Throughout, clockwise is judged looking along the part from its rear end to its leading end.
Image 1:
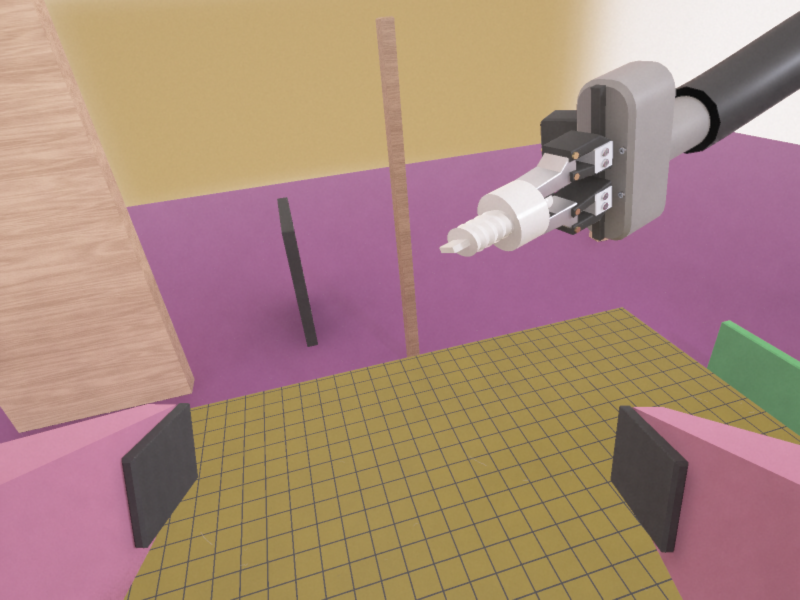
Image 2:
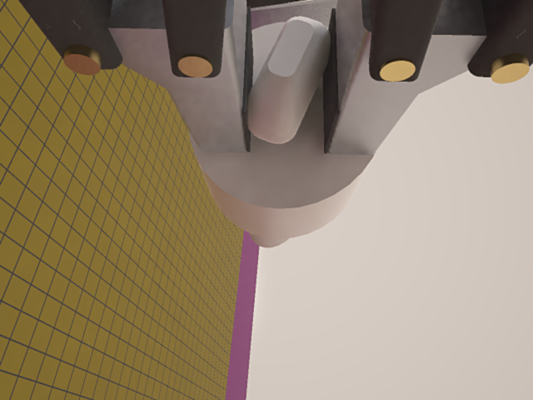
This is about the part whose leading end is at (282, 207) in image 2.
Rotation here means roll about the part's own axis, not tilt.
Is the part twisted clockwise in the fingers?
yes
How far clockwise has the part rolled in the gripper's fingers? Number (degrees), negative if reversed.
22
